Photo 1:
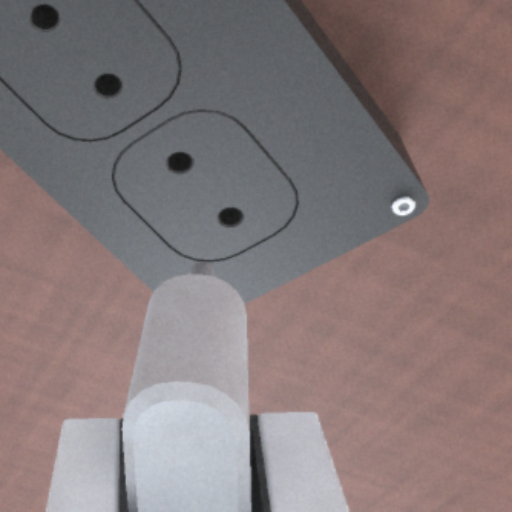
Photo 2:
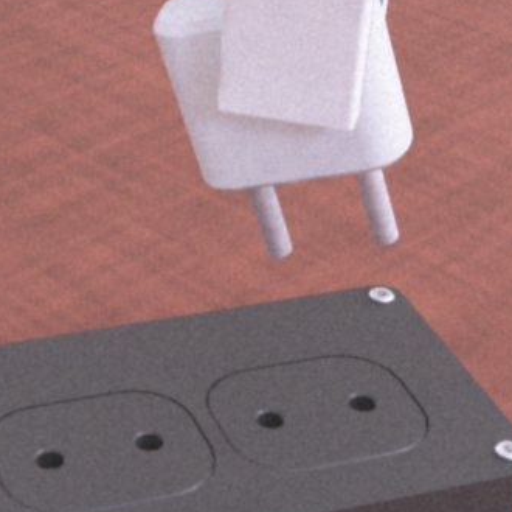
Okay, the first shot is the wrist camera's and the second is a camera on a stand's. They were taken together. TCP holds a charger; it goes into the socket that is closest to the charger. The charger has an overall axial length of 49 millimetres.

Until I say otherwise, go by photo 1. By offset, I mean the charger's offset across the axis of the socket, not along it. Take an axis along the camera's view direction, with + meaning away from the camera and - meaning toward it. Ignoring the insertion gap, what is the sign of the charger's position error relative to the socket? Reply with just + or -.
-
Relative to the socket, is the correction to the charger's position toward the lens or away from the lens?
Away from the lens
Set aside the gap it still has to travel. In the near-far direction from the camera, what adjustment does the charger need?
Move it farther from the camera.
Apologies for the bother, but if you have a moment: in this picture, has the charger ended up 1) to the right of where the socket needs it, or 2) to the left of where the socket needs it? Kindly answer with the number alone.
2
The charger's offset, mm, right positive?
-3 mm
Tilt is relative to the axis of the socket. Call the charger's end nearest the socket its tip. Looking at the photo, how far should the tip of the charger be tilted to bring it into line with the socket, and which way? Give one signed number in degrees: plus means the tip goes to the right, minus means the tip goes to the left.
-5°
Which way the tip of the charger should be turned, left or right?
It should be turned to the left.
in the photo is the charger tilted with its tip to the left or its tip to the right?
right
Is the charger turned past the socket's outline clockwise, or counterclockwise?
clockwise
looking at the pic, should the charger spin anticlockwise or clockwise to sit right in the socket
anticlockwise
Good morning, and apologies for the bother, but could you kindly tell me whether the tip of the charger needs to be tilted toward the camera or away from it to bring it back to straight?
Toward
